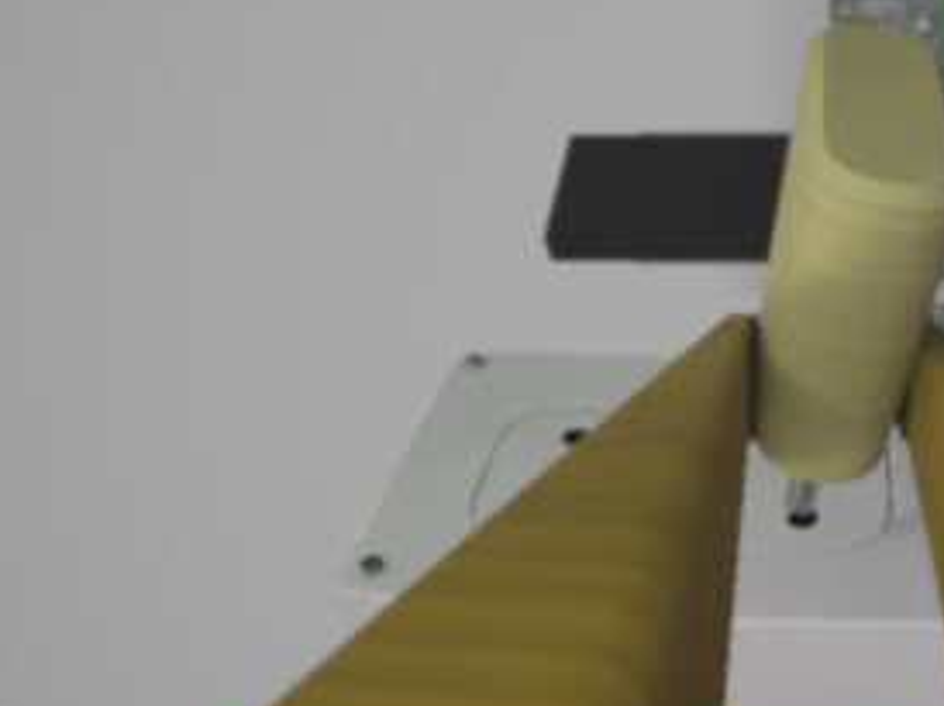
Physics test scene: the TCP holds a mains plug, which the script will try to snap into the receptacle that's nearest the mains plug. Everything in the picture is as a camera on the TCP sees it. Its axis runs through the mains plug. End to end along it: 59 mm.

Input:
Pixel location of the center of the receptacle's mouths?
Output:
(804, 478)
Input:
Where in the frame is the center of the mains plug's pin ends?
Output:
(800, 452)
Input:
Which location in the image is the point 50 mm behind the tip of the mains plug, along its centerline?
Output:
(869, 159)
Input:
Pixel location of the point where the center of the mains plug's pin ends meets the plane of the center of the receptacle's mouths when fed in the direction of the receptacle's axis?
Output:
(801, 530)
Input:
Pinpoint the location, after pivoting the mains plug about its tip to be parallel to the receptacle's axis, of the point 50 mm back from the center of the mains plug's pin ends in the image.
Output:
(795, 122)
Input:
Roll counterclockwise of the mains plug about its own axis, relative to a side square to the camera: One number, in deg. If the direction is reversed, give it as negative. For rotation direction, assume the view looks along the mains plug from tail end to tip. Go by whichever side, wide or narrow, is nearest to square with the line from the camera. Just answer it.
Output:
9
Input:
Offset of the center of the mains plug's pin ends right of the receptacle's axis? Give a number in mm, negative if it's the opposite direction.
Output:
-0.6
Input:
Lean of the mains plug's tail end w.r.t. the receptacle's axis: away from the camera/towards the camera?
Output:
Towards
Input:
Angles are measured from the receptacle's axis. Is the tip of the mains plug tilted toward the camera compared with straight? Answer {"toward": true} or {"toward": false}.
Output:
{"toward": false}
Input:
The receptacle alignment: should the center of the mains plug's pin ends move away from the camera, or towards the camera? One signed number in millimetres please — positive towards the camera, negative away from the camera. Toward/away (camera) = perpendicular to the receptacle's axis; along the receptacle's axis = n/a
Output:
-12.4
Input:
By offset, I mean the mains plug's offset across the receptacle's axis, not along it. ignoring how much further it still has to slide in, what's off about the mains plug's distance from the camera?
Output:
it's too close
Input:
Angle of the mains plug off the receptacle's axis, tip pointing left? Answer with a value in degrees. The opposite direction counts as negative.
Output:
9
